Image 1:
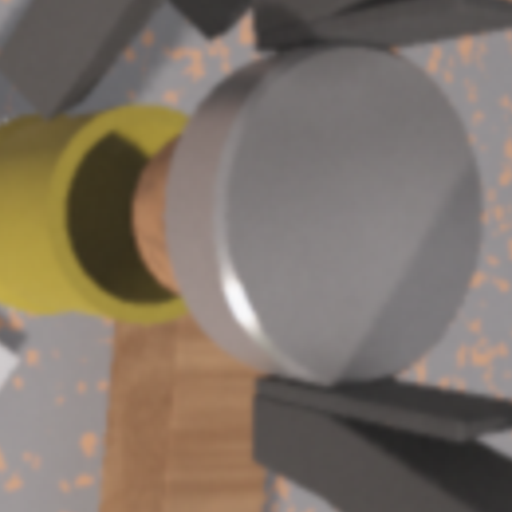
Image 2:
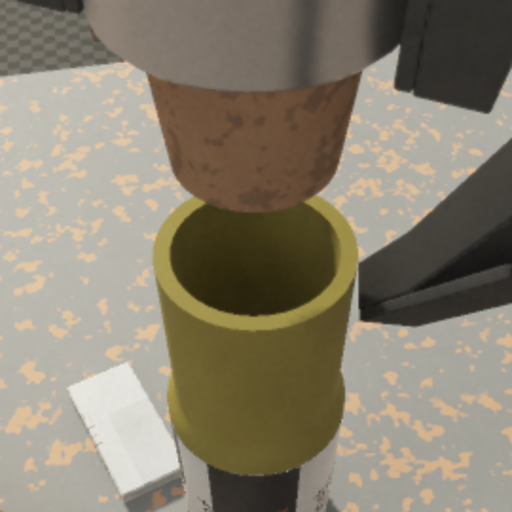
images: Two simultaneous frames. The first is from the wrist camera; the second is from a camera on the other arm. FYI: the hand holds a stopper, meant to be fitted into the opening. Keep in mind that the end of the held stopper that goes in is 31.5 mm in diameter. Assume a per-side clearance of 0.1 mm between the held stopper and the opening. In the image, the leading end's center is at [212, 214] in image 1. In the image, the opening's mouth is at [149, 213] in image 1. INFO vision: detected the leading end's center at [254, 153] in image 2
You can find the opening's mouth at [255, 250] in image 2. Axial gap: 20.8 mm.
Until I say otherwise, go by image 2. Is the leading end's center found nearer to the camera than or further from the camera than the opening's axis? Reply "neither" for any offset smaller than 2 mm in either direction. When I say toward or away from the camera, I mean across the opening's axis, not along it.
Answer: neither
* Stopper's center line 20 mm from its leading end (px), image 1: [285, 214]
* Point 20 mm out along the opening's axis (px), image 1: [209, 213]
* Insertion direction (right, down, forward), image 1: [-0.42, 0.00, 0.91]
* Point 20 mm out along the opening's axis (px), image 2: [254, 157]
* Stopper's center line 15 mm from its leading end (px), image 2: [254, 61]
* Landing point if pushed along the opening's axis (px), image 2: [255, 250]
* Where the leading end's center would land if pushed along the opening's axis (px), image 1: [149, 214]
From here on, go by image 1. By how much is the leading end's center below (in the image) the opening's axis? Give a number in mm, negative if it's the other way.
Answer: 0
